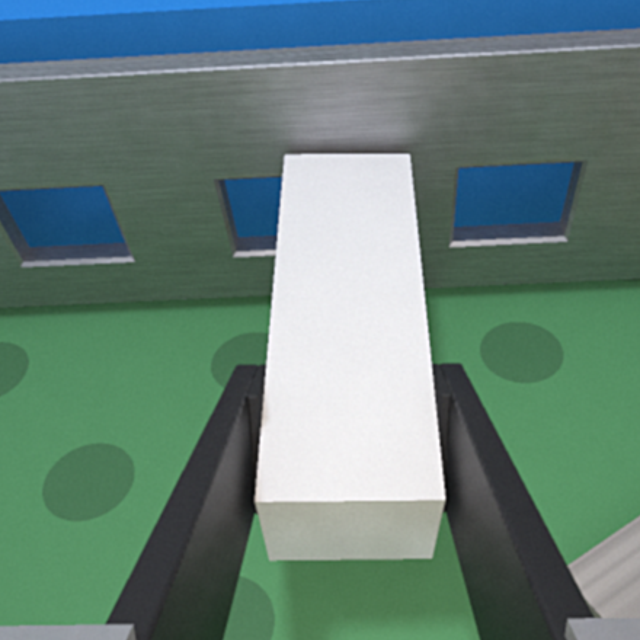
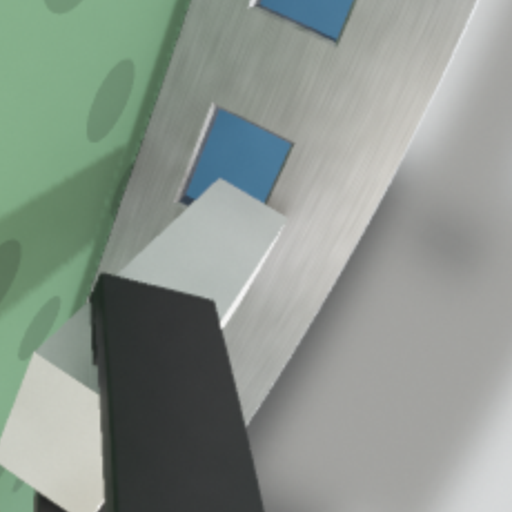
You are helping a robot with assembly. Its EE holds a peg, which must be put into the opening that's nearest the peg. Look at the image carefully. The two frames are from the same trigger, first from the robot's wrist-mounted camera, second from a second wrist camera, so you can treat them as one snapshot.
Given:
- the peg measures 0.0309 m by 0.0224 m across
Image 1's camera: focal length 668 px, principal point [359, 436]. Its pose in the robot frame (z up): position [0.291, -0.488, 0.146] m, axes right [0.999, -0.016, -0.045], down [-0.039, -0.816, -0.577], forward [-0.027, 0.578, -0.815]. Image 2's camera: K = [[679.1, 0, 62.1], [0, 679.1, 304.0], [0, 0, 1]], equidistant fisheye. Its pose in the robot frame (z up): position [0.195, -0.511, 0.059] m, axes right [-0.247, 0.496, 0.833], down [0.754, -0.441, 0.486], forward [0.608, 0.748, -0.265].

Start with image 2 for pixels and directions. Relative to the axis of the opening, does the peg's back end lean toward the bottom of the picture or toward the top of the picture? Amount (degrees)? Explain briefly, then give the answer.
Tip at [231, 241]
50 mm back along its center line: [167, 320]
If it were straight, that would be at [167, 320]
The difference has a component of 0.1 px toward the top of the picture
At about 3.72 px/mm, that's 0.1 / 3.72 = 0.0 mm
Its back end leans asin(0.0 / 50) = 0° that way
=> 0°

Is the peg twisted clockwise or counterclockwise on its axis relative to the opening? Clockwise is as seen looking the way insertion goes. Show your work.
Across its tip, its midline runs from [198, 221] to [263, 261]
Matched to the opening, that would run from [197, 222] to [264, 259]
So it's rolled about 3° clockwise
=> clockwise

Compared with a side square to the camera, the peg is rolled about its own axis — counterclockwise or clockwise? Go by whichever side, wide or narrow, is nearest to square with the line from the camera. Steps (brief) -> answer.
Across its tip, its midline runs from [198, 221] to [263, 261]
Square to the camera, that would run from [200, 216] to [260, 265]
So it's rolled about 9° counterclockwise
=> counterclockwise

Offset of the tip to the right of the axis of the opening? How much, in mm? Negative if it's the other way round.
2.7

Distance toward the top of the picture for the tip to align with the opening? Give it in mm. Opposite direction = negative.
19.2

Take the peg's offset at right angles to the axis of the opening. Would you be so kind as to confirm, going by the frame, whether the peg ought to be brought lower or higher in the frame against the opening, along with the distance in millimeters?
Higher, 19.2 mm
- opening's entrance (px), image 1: [285, 217]
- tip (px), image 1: [347, 193]
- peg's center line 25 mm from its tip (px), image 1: [348, 257]
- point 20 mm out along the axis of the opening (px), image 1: [281, 266]
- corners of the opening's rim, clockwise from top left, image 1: [218, 182], [340, 176], [345, 249], [235, 254]
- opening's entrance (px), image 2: [231, 174]
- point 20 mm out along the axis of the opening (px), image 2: [209, 196]
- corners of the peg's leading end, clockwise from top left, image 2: [219, 177], [288, 218], [240, 300], [178, 261]
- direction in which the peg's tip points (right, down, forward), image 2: [0.50, -0.44, 0.75]
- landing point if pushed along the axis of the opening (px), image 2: [233, 238]
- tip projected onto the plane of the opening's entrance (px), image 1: [347, 188]
